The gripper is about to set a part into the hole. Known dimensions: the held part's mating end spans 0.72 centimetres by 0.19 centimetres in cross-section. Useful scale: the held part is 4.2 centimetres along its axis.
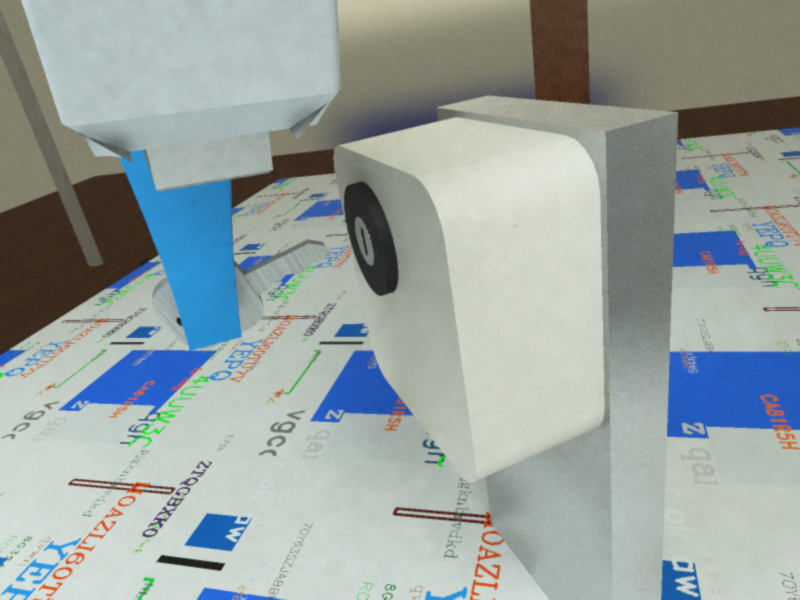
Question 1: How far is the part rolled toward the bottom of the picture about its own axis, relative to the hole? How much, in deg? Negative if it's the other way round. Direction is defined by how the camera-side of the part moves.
14

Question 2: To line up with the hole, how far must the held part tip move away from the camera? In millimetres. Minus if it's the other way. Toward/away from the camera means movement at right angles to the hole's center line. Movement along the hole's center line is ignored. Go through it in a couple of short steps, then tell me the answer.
Tip at x=325, y=246, hole at x=364, y=241
Gap along the axis ≈ 12.0 mm
Pushed straight in, it lands at x=371, y=233
Its miss has a component of 9.0 px nearer to the camera
Scale that way ≈ 1.02 px/mm
Offset = 9.0 / 1.02 = 8.8 mm
So: 8.8

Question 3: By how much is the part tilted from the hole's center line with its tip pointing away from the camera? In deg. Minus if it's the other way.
-13

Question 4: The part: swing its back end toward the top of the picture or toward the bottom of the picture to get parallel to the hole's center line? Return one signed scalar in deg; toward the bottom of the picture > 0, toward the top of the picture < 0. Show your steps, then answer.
Tip at x=325, y=246
30 mm back along its center line: x=213, y=302
If it were straight, that would be at x=200, y=282
The difference has a component of 22.4 px toward the bottom of the picture
At about 4.3 px/mm, that's 22.4 / 4.3 = 5.2 mm
Its back end leans asin(5.2 / 30) = 10° that way, so its tip points toward the top of the picture
So: -10
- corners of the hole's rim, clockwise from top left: x=359, y=226, x=362, y=228, x=368, y=256, x=365, y=253
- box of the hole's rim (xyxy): [359, 226, 368, 256]
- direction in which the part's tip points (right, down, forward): [0.89, -0.45, 0.03]
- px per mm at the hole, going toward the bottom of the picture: 3.8
